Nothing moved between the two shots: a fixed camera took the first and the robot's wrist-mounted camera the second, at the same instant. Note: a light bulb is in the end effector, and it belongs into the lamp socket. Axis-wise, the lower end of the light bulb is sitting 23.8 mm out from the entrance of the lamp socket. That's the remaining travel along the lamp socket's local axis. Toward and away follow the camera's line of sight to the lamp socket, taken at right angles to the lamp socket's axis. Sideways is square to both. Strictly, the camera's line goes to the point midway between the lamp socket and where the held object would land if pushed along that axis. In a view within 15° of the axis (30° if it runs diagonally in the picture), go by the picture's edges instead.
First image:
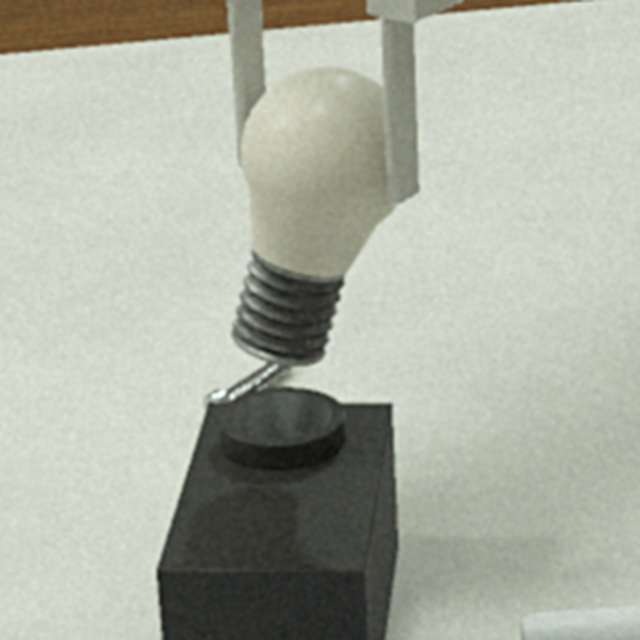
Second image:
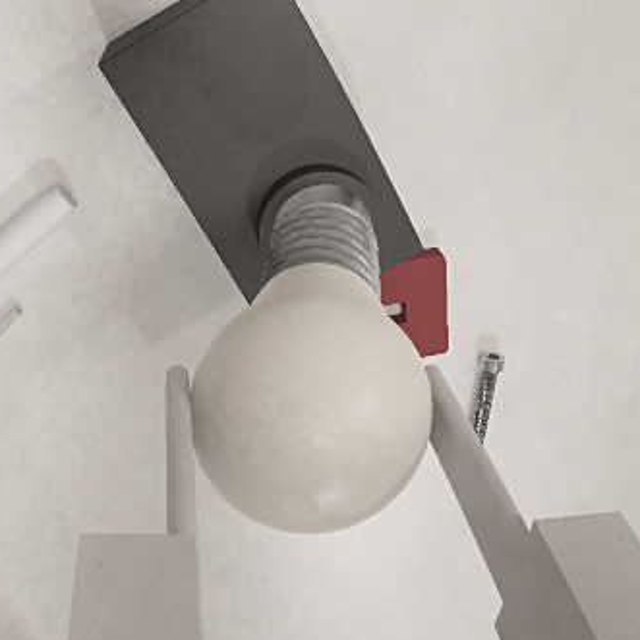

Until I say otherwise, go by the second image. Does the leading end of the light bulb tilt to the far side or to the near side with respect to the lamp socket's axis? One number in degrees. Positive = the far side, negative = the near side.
-5
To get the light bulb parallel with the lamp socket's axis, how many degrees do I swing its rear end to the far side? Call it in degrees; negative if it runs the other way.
-5
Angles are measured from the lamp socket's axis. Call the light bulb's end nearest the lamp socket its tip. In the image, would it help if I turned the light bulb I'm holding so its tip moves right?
No
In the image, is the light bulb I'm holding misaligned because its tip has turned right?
Yes
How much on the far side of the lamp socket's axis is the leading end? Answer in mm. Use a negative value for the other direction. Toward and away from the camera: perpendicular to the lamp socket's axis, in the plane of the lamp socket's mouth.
-7.4
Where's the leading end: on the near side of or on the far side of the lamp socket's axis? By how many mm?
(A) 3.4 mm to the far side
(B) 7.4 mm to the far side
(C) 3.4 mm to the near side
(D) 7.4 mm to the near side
D
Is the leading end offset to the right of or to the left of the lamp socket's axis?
left
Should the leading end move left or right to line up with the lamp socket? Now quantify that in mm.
1.3 mm right
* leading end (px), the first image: [276, 346]
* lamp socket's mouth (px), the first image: [280, 415]
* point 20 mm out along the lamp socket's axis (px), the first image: [276, 347]
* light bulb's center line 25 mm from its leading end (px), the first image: [300, 258]
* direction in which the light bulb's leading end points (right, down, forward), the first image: [-0.24, 0.91, 0.34]
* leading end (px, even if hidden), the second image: [323, 246]
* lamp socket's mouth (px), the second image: [322, 233]
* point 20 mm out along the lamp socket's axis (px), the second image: [338, 263]
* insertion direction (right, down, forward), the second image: [0.02, -0.42, 0.91]
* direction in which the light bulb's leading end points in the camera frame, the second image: [0.22, -0.59, 0.78]
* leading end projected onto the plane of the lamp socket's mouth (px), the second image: [306, 212]
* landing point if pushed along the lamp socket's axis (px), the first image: [281, 428]
